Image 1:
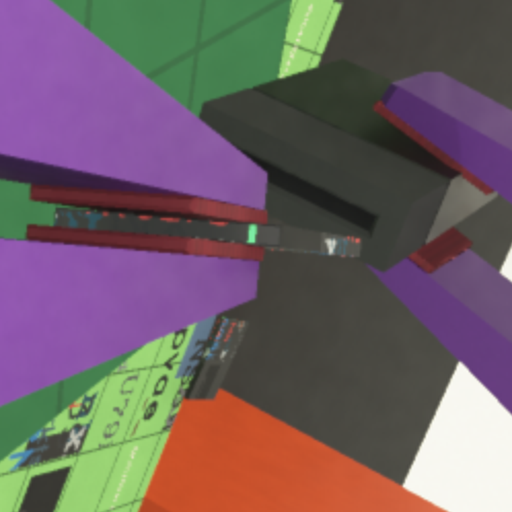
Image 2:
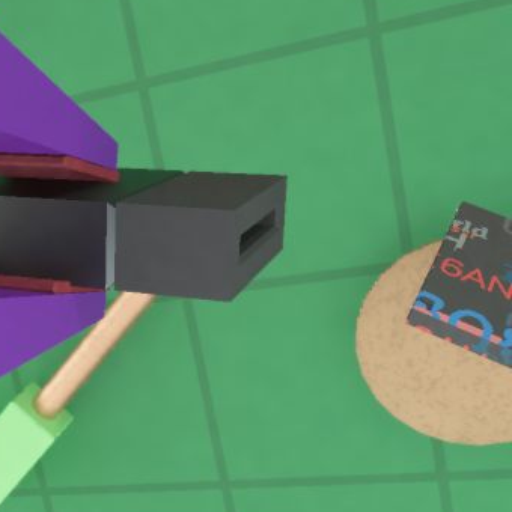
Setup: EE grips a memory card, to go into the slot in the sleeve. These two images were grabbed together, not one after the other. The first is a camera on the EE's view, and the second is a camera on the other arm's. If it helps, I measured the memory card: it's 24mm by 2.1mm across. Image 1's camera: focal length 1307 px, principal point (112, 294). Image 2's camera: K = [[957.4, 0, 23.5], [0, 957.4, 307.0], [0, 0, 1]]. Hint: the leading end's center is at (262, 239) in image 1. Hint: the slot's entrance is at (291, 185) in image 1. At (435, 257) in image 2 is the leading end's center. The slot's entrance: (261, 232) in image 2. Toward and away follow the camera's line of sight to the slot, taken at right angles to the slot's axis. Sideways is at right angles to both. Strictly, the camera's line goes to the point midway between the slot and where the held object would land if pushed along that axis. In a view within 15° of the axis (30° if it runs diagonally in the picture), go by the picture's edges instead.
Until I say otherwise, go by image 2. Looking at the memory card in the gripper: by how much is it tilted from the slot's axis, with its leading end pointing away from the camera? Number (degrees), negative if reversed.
-1.7

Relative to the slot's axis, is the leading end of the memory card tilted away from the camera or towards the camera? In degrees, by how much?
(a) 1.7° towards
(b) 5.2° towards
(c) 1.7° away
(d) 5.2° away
a

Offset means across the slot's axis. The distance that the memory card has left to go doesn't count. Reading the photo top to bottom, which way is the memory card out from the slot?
Toward the bottom

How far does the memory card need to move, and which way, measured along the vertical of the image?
1.5 mm toward the top

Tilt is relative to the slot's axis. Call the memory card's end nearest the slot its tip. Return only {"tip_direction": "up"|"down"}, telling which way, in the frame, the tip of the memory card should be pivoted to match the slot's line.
{"tip_direction": "down"}

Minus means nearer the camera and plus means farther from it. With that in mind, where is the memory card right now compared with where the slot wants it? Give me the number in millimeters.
-6.1 mm

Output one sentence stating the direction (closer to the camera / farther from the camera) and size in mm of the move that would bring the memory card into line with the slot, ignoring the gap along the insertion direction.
Move it 6.1 mm farther from the camera.

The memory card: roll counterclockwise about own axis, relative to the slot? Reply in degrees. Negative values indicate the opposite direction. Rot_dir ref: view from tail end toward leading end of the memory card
21.2

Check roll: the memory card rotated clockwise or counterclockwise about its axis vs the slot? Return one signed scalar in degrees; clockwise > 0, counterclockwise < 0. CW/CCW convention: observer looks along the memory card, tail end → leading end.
-21.2
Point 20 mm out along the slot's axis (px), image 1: (220, 219)
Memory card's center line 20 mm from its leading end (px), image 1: (205, 232)
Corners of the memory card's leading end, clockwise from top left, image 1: (170, 223), (361, 239), (360, 257), (168, 240)
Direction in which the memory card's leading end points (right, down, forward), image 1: [0.41, 0.00, 0.91]
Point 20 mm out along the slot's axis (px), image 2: (433, 244)
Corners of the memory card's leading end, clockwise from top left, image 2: (462, 200), (411, 307), (404, 322), (455, 214)
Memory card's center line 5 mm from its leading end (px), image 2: (480, 275)
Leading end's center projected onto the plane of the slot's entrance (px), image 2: (251, 243)
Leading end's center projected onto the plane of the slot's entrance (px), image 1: (332, 203)

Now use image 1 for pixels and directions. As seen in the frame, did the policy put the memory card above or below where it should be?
Below

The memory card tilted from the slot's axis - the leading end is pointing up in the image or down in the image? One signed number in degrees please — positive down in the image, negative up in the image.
10.6

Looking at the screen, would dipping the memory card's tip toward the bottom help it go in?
No
